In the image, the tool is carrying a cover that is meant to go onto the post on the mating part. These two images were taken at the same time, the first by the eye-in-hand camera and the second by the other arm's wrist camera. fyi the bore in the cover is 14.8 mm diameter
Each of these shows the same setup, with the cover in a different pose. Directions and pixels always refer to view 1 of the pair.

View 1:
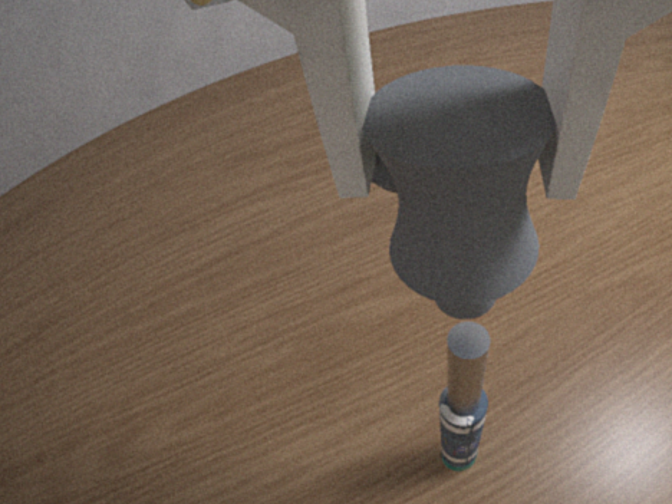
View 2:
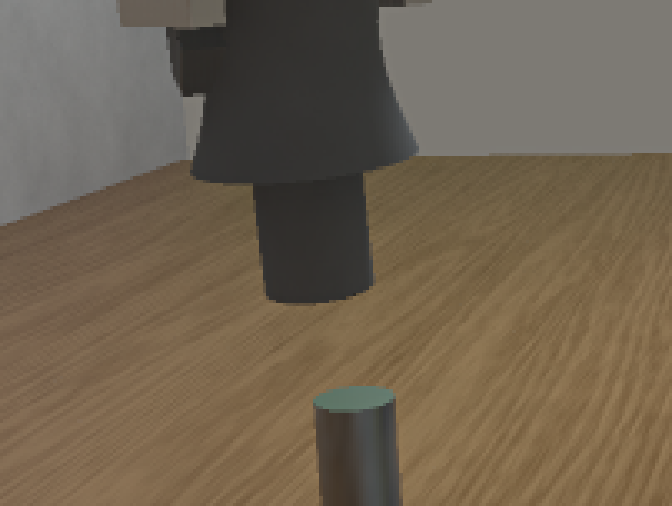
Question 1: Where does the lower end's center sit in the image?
x=465, y=293
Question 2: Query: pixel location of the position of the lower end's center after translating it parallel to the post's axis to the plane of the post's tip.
x=463, y=326

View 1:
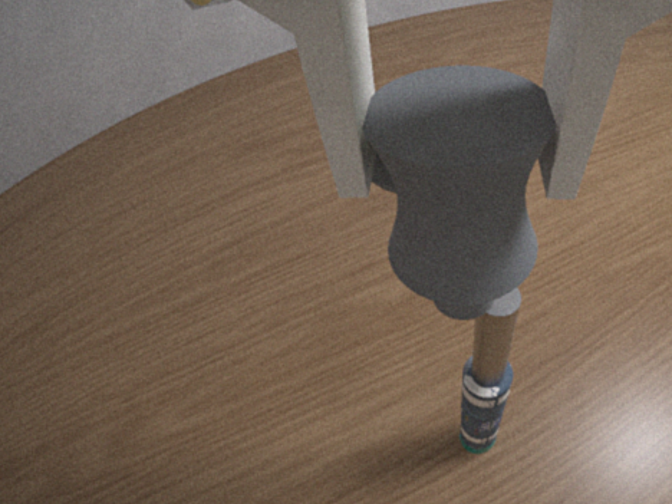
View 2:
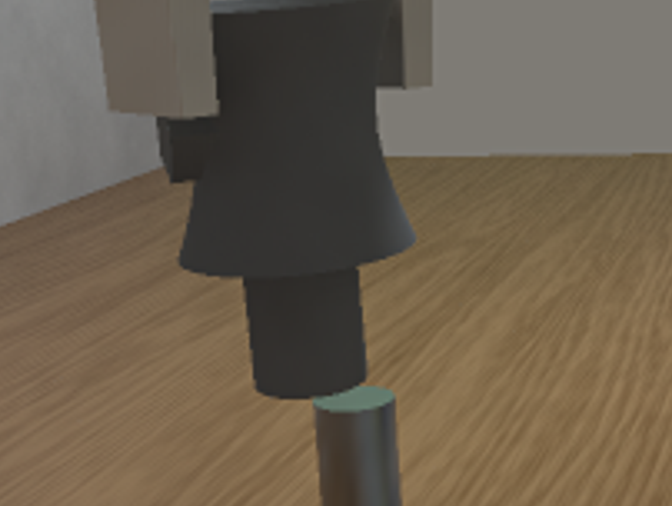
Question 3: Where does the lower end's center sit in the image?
x=463, y=293
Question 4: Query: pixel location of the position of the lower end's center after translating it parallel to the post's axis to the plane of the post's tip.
x=463, y=305
